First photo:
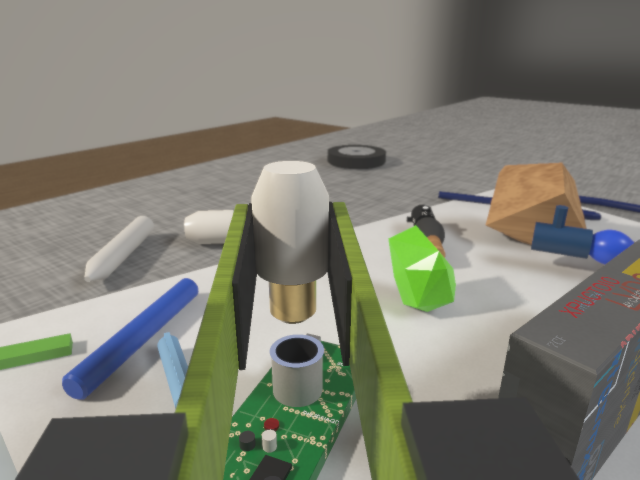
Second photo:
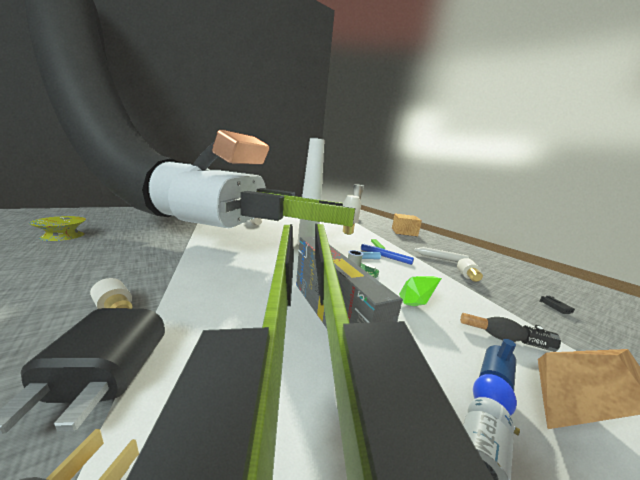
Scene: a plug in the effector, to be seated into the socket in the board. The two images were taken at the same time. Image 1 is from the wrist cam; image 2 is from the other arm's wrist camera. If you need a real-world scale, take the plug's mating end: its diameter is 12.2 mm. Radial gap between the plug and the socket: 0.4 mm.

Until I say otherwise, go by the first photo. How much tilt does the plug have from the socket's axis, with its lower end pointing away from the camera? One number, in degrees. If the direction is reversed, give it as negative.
0

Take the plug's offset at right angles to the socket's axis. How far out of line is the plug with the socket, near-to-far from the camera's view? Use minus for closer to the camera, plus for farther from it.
-11.6 mm

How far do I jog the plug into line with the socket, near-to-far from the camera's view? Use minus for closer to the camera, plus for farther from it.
+11.6 mm
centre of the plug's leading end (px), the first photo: (293, 315)
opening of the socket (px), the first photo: (296, 350)
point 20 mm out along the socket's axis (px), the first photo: (295, 292)
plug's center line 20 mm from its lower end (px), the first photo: (291, 245)
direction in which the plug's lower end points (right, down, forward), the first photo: [0.00, 0.92, 0.40]
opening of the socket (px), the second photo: (355, 252)
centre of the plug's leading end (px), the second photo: (347, 233)
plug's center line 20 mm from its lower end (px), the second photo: (350, 215)
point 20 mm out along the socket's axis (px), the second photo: (358, 235)
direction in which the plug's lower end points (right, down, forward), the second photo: [-0.10, 0.94, 0.32]
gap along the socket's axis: 19.7 mm
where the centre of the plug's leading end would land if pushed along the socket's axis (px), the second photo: (345, 250)
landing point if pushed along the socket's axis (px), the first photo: (294, 375)
